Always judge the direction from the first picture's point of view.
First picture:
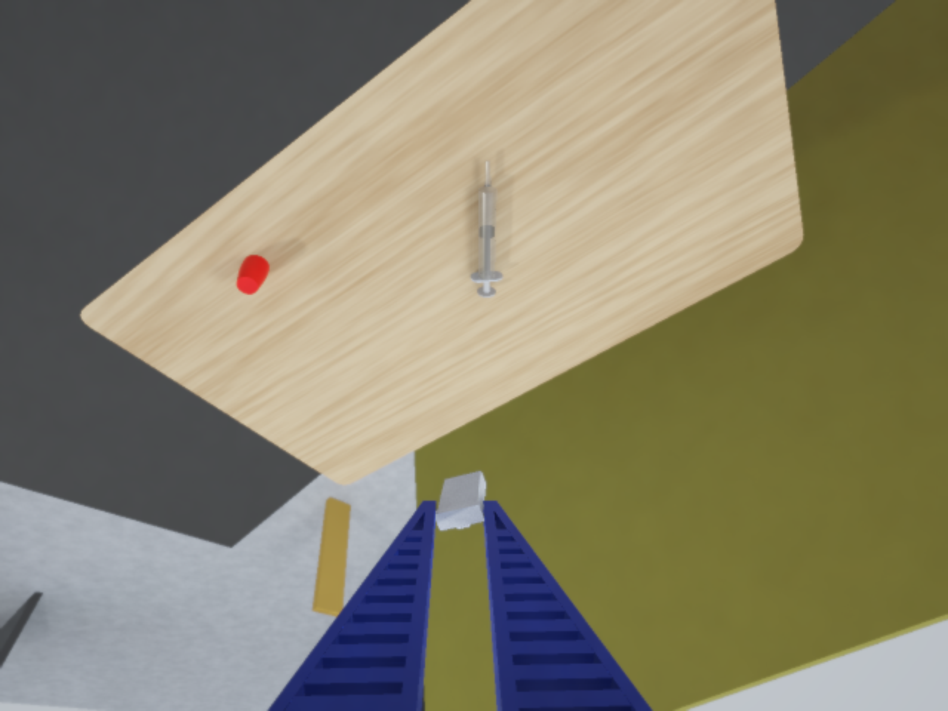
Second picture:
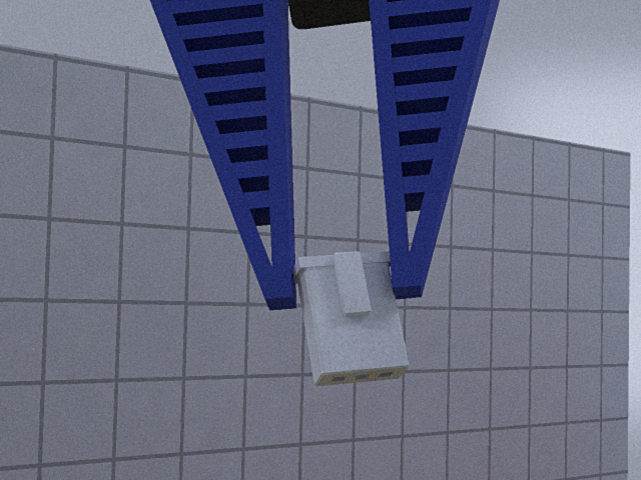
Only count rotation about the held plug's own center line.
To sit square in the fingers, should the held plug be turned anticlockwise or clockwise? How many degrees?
clockwise, 19°
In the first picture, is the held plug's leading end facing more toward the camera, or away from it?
away
